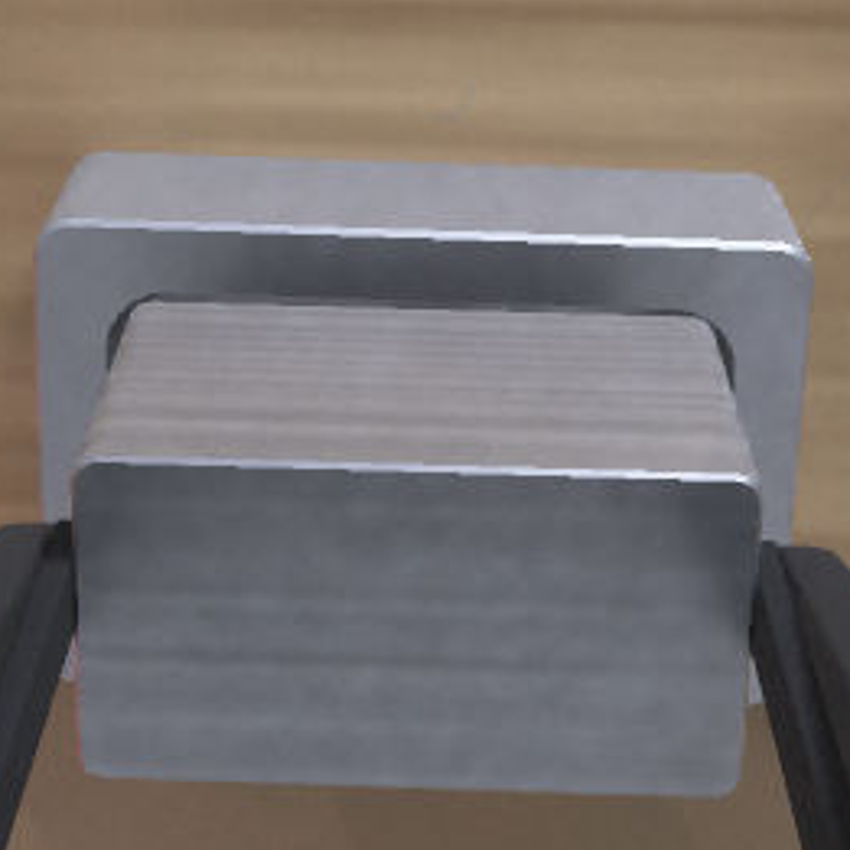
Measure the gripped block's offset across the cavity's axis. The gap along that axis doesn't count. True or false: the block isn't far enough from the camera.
True

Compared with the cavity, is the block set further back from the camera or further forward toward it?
Further forward

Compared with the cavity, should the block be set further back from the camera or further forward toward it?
Further back
